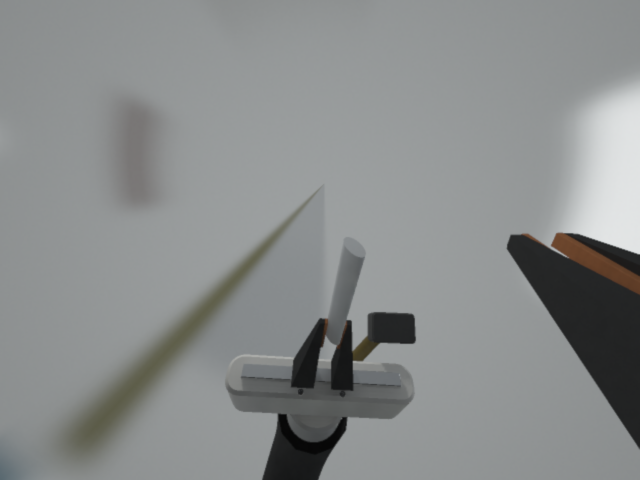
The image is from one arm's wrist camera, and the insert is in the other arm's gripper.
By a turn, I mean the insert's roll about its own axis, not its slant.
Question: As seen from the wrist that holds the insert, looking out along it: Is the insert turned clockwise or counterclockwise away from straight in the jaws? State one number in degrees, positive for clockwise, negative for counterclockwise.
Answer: +31.7
